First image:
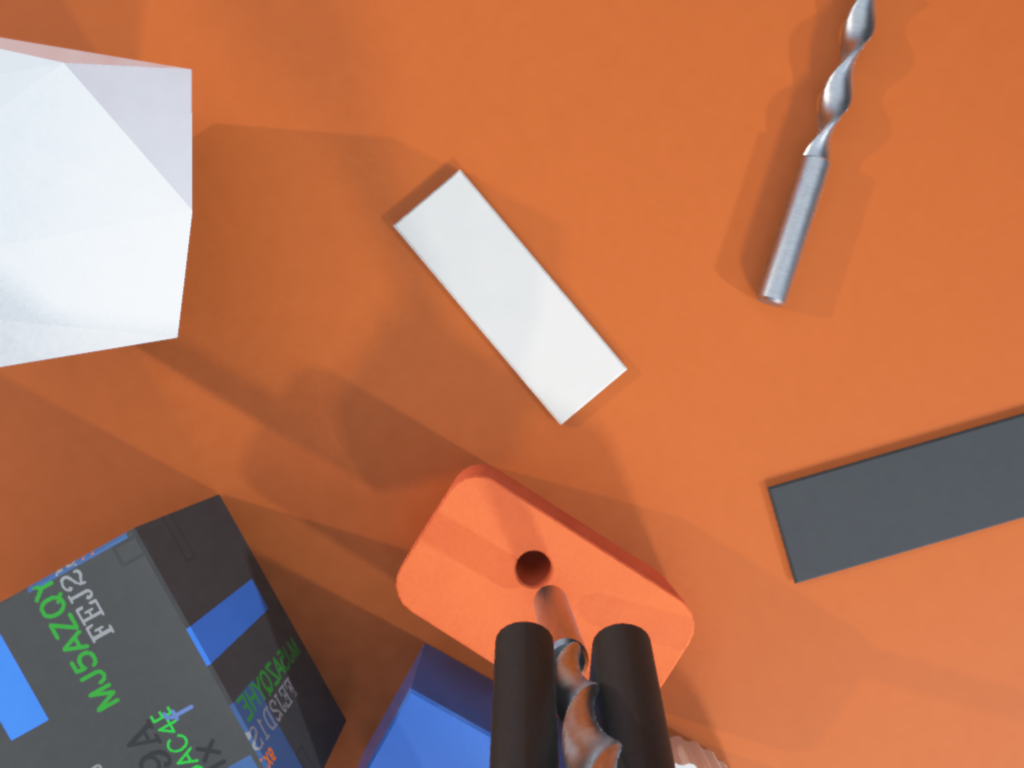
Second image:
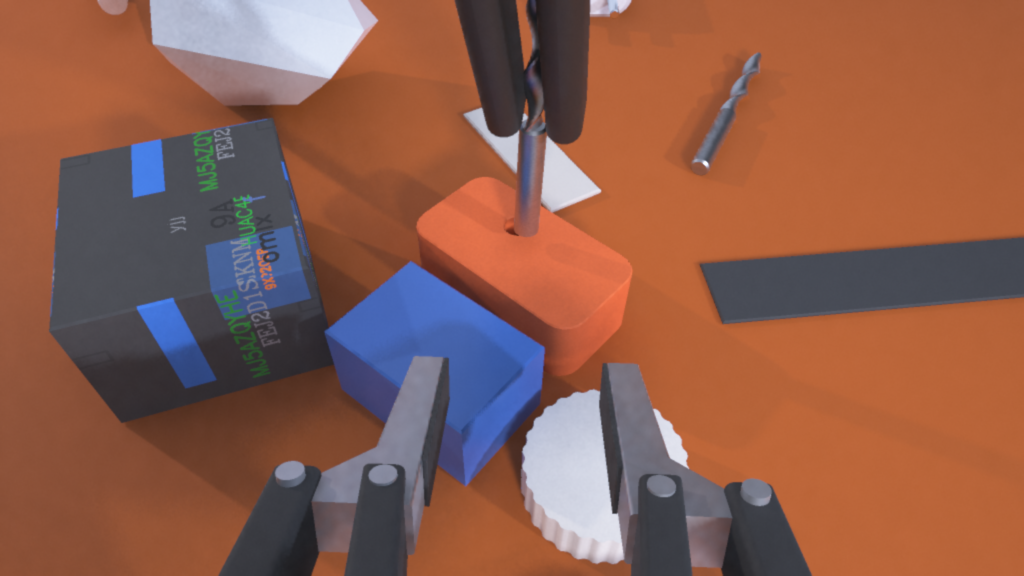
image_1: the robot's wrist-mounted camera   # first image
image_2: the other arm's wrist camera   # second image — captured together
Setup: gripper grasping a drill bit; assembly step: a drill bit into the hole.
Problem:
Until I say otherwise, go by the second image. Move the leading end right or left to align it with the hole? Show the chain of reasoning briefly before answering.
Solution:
Leading end at [526, 230], hole at [517, 225]
Gap along the axis ≈ 4.2 mm
Pushed straight in, it lands at [525, 240]
Its miss has a component of 8.7 px right
Scale that way ≈ 3.34 px/mm
Offset = 8.7 / 3.34 = 2.6 mm
Answer: left
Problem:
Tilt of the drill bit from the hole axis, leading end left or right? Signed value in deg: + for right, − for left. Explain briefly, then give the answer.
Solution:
Leading end at [526, 230]
50 mm back along its center line: [536, 79]
If it were straight, that would be at [531, 82]
The difference has a component of 4.7 px right
At about 4.16 px/mm, that's 4.7 / 4.16 = 1.1 mm
Its back end leans asin(1.1 / 50) = 1° that way, so its leading end points left
Answer: -1
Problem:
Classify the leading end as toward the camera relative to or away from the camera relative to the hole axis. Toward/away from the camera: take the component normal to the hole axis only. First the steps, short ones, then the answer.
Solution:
The second image: leading end at [526, 230], hole at [517, 225]
The first image: leading end at [550, 601], hole at [533, 568]
Let g be the gap along the axis, d the offset away from the second image's camera, and s the offset to the right in the second image
s ≈ 2.6 mm
In the second image it looks -1.4 mm out along the axis: 0.71 g + 0.7 d - 0.01 s = -1.4
In the first image it looks 7.1 mm out along the axis: 0.25 g - 0.97 d = 7.1
Solving: g = 4.2 mm, d = -6.2 mm
Answer: toward
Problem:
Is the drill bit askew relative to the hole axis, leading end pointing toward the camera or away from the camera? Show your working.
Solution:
Leading end at [526, 230]
50 mm back along its center line: [536, 79]
If it were straight, that would be at [531, 82]
The difference has a component of 3.3 px away from the camera
At about 2.39 px/mm, that's 3.3 / 2.39 = 1.4 mm
Its back end leans asin(1.4 / 50) = 2° that way, so its leading end points toward the camera
Answer: toward
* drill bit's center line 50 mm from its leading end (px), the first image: [576, 693]
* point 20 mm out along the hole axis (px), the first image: [537, 595]
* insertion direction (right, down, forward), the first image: [-0.01, -0.01, 1.00]
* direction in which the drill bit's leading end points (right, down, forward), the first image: [-0.02, 0.02, 1.00]
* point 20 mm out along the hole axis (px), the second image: [518, 174]
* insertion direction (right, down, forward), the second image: [-0.01, 0.65, 0.76]
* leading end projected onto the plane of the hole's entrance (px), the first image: [549, 595]
